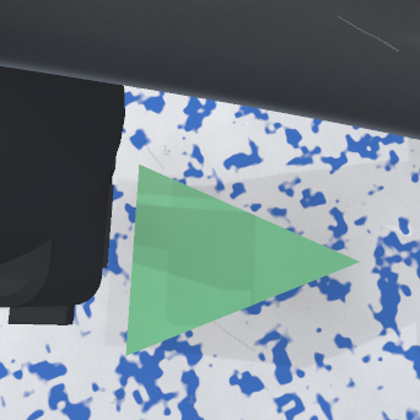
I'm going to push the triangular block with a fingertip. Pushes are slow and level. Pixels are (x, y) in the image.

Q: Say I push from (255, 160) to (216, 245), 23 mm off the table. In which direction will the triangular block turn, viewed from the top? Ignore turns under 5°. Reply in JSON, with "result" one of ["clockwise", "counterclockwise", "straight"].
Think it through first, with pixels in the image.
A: In the image, it goes mostly down.
The center of mass is at (211, 261).
The push's line passes through the center of mass.
Pushing down, through the center of mass, slides it with almost no turn.
Answer: {"result": "straight"}
